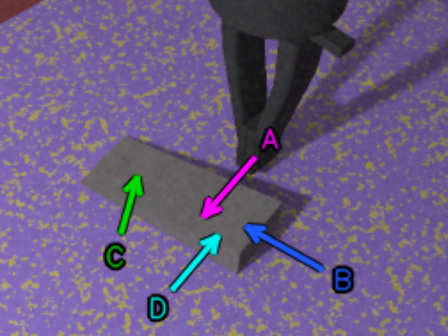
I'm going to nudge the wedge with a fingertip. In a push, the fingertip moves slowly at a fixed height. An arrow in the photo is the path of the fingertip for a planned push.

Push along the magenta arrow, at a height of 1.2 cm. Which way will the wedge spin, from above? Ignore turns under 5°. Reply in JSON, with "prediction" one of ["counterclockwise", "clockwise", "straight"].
{"prediction": "clockwise"}
